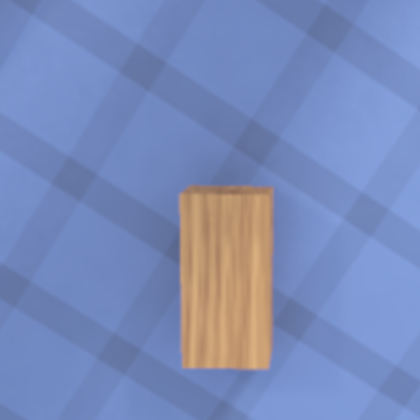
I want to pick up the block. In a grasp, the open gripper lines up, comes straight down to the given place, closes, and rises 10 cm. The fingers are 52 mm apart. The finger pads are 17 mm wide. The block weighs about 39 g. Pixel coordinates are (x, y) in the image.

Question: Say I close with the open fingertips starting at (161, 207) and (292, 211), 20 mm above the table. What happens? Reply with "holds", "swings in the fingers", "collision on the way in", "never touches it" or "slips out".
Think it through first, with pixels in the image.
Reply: Way in: clear.
The fingers overlap it by 5 mm from their tips.
Width at the pads: 34 mm
Once gripped, the pads press on it head-on.
Weight: about 39 g
Center of mass: (228, 275), 30 mm horizontally from the middle of where it's gripped
The pads can hold that.
Answer: holds
